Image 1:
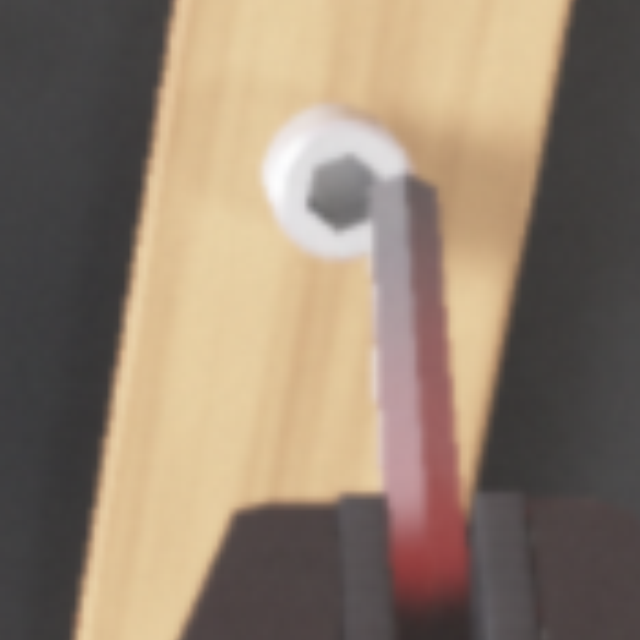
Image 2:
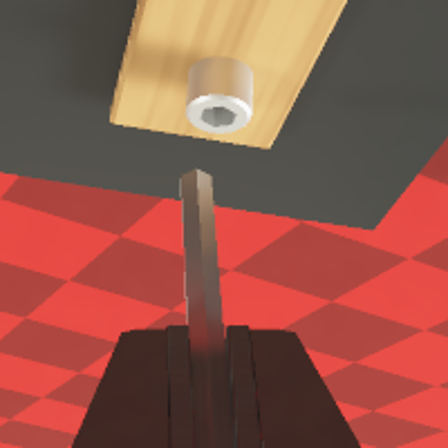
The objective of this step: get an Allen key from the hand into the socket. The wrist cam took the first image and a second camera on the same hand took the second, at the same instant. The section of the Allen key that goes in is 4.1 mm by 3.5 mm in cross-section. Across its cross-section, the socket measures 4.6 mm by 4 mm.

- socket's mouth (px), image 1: x=344, y=193
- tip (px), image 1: x=402, y=200
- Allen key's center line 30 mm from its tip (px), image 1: x=427, y=616
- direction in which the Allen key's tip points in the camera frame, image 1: [0.00, -0.65, 0.76]
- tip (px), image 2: x=195, y=181
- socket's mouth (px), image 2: x=218, y=116
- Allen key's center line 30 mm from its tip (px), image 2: x=207, y=361
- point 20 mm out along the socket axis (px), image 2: x=208, y=266
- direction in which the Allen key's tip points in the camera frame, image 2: [0.00, -0.65, 0.76]
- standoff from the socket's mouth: 0.0084 m
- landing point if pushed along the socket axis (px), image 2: x=200, y=121
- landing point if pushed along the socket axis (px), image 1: x=383, y=169
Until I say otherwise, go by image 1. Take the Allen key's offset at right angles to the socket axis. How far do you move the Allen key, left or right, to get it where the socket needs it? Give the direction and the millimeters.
2.1 mm left
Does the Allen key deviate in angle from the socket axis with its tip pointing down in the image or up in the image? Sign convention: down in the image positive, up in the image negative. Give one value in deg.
-24
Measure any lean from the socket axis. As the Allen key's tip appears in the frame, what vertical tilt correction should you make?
Tip tilted down
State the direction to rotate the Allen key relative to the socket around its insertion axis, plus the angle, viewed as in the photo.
clockwise, 11°
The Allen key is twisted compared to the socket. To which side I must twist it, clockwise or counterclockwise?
Clockwise
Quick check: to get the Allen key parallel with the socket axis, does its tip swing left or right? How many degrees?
left, 4°
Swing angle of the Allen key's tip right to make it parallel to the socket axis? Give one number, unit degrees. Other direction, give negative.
-4
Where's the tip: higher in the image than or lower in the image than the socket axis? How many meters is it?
higher, 0.0013 m
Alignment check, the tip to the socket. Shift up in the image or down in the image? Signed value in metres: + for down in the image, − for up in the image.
0.0013
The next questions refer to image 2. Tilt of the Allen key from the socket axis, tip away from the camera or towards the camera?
away
